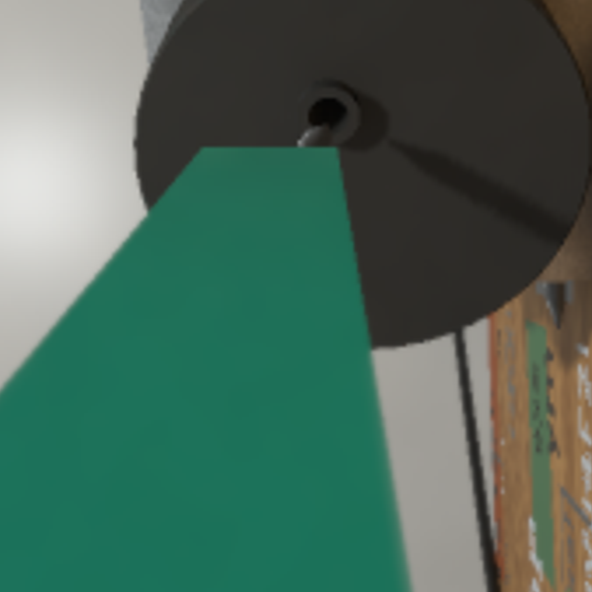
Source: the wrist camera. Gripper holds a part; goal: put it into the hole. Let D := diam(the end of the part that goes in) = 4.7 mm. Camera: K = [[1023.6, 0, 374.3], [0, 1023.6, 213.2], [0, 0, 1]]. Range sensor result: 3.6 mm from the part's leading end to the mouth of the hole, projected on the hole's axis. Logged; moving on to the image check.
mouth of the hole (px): [328, 116]
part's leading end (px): [326, 126]
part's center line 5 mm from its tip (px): [320, 137]
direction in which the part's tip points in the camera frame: [0.14, -0.41, 0.90]
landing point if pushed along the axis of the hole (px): [327, 116]
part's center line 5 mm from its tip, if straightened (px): [326, 139]

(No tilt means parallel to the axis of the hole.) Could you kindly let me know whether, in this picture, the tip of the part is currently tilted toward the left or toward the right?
The tip is tilted toward the right.

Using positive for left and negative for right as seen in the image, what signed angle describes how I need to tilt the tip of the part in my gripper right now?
9.7°
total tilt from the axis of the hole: 10.3°
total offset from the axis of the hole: 0.2 mm
